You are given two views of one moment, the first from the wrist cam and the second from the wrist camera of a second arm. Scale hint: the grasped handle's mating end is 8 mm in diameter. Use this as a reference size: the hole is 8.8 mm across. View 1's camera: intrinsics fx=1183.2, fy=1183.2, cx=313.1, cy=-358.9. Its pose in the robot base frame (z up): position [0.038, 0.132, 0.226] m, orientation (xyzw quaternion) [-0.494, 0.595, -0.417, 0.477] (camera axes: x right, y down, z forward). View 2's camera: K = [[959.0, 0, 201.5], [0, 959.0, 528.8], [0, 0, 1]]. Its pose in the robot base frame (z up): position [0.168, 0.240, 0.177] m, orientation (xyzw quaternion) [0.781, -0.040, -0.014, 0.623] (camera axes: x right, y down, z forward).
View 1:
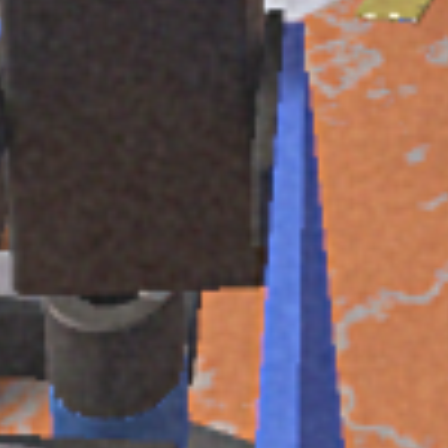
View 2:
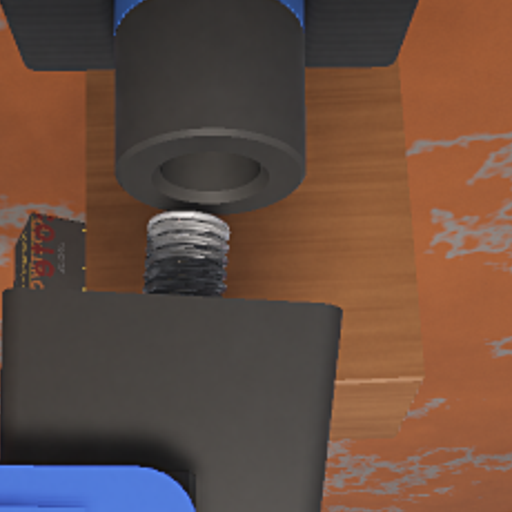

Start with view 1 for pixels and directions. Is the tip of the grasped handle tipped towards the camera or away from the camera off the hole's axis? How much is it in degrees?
4° away
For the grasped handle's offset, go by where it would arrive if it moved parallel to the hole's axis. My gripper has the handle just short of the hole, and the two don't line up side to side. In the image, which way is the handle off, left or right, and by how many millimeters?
Right, 5.5 mm
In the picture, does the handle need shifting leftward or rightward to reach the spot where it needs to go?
It needs shifting leftward.
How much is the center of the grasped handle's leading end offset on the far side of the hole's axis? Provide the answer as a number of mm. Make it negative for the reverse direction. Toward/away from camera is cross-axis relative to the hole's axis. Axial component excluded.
-3.1
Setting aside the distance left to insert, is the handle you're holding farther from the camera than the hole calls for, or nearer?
Nearer
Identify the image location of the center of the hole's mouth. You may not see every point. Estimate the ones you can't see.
(113, 273)
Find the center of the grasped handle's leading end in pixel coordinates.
(160, 273)
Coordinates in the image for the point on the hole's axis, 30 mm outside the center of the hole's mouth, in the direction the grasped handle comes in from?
(102, 49)
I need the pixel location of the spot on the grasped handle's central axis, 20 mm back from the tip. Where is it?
(150, 131)
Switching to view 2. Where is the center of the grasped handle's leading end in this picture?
(188, 226)
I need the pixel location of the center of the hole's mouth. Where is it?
(210, 179)
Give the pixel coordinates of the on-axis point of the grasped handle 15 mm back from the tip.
(178, 382)
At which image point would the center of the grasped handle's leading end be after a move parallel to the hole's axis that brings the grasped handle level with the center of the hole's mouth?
(188, 207)
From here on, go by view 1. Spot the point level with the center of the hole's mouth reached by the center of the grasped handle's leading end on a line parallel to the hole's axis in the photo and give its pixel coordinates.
(161, 286)
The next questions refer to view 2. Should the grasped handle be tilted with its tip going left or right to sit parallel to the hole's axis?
Left
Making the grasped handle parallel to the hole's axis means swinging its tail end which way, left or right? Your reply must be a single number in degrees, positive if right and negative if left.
4
